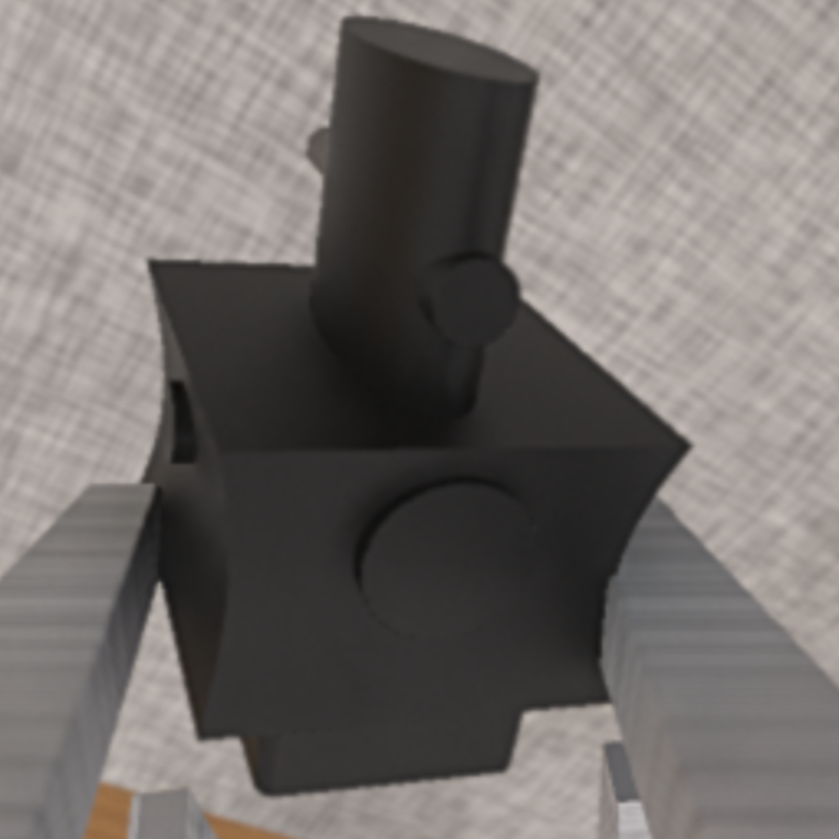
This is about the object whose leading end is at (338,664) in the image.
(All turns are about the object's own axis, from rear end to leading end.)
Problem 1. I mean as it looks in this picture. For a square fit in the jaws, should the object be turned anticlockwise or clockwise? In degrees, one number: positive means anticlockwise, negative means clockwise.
-17

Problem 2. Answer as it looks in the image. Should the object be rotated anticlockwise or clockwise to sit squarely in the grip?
clockwise

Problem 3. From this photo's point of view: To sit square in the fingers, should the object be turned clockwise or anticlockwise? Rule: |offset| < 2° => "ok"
clockwise

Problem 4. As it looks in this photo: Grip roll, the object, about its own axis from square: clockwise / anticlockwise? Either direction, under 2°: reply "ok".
anticlockwise
